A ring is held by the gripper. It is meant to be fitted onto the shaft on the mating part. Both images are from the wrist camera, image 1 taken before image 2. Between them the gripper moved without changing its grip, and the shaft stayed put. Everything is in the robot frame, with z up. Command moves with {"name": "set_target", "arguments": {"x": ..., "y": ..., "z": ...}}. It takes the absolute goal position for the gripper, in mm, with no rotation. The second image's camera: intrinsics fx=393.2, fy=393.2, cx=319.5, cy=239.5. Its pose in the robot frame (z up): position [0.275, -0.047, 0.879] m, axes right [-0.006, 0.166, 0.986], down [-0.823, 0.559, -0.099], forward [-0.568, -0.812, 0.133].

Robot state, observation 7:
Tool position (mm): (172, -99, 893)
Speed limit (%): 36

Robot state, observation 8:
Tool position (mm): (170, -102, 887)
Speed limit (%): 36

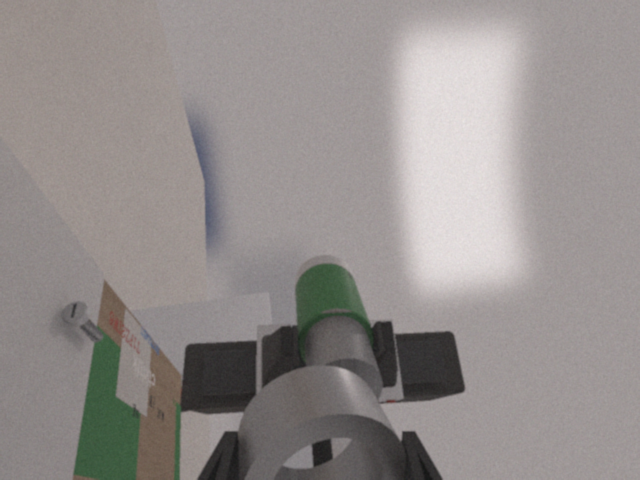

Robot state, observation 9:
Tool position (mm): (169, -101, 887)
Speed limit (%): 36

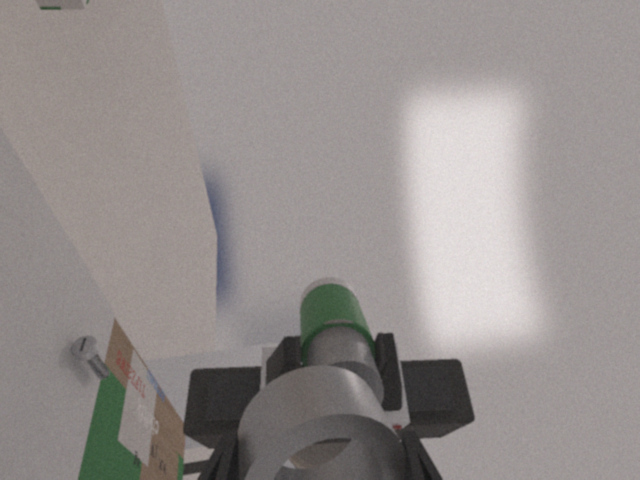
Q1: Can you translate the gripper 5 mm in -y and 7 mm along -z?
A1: {"name": "set_target", "arguments": {"x": 169, "y": -106, "z": 880}}
